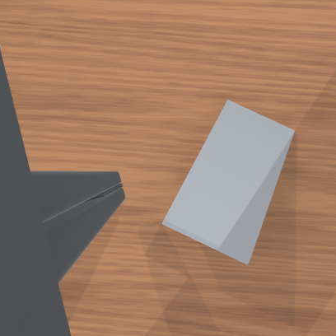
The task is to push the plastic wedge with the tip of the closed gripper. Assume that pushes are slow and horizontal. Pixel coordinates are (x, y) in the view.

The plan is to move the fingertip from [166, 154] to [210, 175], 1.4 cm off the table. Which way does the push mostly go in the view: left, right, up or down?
right

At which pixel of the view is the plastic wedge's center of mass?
[229, 185]

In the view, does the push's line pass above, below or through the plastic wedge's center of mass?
Through it

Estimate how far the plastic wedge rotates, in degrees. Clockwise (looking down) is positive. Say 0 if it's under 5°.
0
